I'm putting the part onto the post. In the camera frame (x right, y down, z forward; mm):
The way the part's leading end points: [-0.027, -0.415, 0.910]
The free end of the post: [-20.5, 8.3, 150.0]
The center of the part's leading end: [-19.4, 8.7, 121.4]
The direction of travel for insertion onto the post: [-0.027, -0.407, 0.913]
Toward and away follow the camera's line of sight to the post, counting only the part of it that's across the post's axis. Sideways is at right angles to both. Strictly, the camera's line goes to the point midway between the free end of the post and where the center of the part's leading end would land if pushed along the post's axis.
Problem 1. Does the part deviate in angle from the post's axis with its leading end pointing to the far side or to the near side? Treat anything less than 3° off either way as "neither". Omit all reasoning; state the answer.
neither
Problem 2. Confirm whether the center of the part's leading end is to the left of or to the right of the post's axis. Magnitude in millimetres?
left, 2.5 mm
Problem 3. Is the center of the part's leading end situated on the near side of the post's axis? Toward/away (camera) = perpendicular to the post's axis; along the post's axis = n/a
yes
